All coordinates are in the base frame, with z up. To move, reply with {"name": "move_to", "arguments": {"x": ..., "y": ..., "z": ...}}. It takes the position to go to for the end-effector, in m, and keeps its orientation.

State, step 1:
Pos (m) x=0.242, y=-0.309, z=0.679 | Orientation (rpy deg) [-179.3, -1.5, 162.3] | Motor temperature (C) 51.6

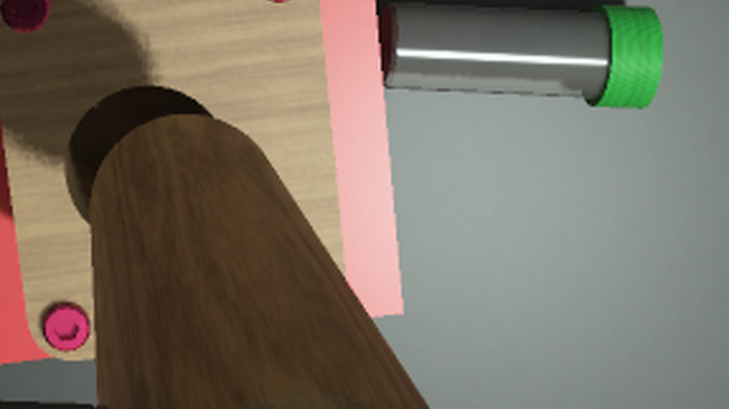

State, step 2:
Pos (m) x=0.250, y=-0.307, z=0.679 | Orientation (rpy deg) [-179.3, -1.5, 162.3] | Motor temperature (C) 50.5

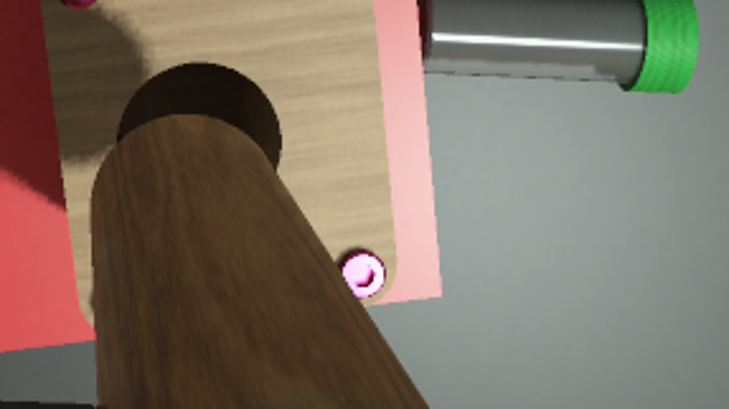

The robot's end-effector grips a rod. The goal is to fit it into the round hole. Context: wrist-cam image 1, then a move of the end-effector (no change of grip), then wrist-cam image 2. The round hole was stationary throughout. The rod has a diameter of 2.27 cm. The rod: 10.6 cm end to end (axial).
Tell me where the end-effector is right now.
x=0.250, y=-0.307, z=0.679

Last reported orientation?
[-179.3, -1.5, 162.3]

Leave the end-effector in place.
{"name": "move_to", "arguments": {"x": 0.250, "y": -0.307, "z": 0.679}}

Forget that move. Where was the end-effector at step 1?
x=0.242, y=-0.309, z=0.679
